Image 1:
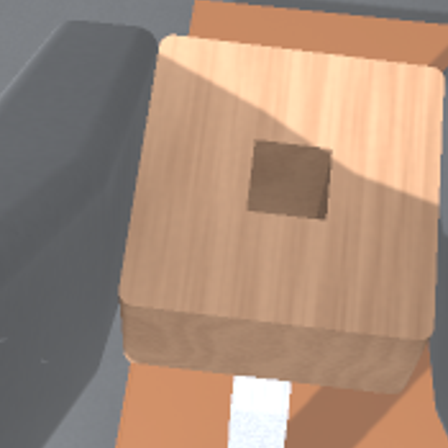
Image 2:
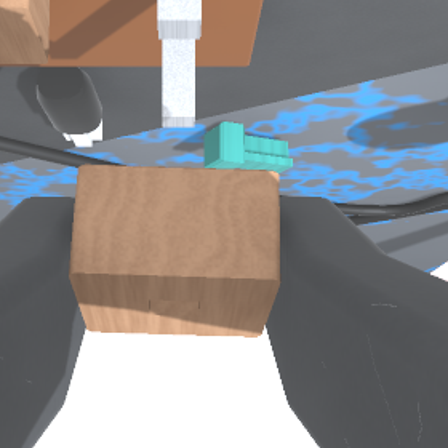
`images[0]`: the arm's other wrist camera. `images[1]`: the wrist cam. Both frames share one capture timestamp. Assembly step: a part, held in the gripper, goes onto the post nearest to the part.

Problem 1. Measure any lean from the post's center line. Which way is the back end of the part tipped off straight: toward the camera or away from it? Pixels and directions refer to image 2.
The back end is tipped toward the camera.

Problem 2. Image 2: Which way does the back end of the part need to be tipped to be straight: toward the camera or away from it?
The back end needs to be tipped away from the camera.

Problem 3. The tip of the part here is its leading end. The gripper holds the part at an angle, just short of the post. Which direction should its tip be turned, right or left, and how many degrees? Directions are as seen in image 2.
Left, 2 degrees

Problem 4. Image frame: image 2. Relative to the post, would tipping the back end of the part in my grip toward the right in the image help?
Yes

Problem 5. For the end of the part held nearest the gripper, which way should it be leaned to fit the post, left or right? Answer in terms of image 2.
right
